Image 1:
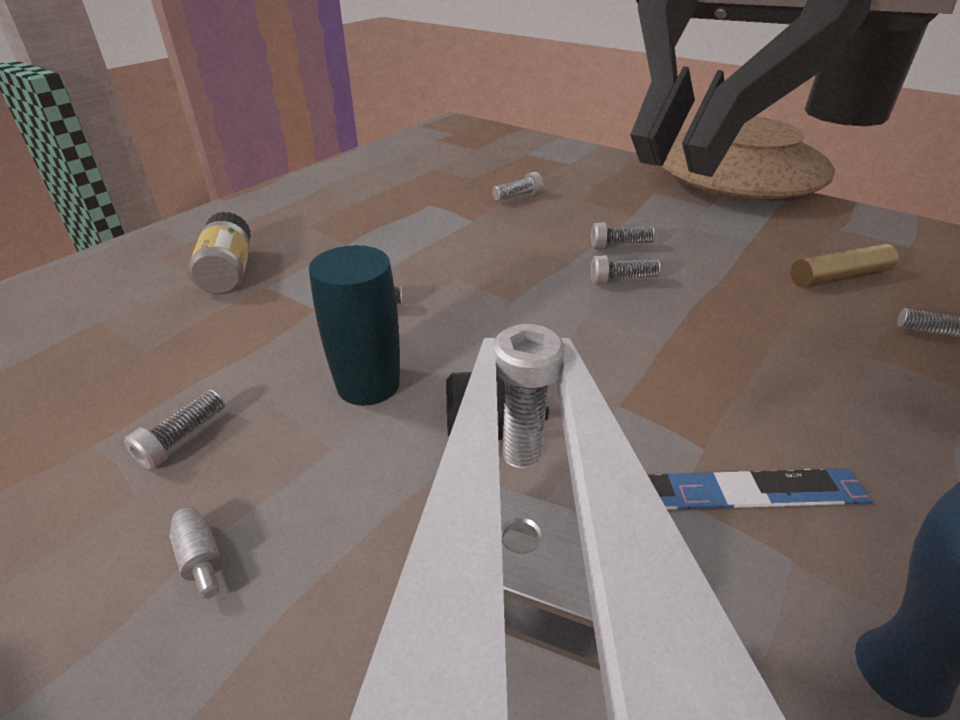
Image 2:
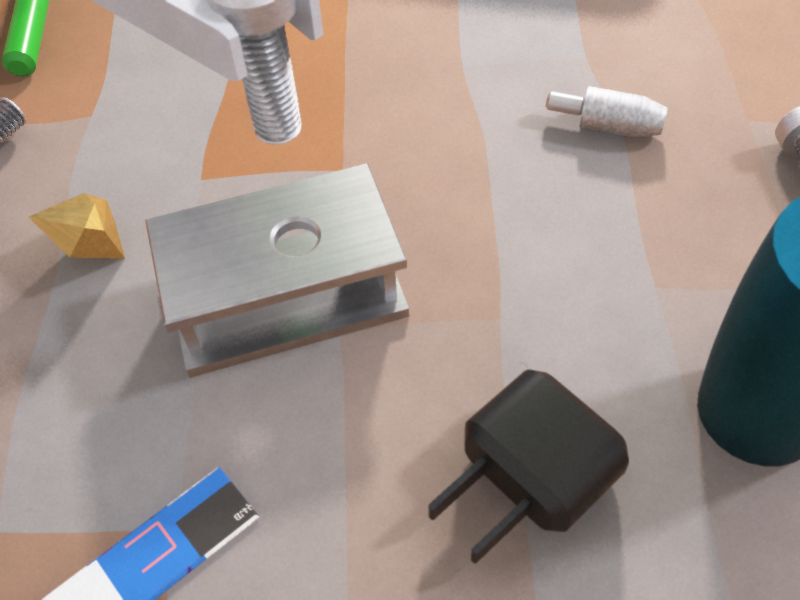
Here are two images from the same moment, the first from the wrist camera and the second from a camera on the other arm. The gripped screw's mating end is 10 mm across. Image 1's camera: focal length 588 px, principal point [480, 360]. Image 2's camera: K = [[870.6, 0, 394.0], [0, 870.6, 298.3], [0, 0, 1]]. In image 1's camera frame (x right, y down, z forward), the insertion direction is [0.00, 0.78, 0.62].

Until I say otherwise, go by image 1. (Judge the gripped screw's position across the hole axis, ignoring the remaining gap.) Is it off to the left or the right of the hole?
left
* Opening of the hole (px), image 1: [520, 535]
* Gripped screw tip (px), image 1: [521, 455]
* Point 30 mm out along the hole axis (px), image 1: [525, 466]
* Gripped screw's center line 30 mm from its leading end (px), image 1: [527, 363]
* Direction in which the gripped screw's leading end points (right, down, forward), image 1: [0.00, 0.78, 0.62]
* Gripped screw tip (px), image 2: [278, 128]
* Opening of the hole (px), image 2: [295, 236]
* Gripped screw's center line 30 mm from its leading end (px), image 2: [253, 5]
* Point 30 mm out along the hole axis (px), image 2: [276, 146]
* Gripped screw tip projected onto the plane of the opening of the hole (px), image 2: [299, 233]
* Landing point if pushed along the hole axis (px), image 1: [516, 535]
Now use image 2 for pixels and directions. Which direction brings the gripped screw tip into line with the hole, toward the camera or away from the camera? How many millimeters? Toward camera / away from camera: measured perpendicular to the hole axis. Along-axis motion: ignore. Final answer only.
Toward, 0.5 mm
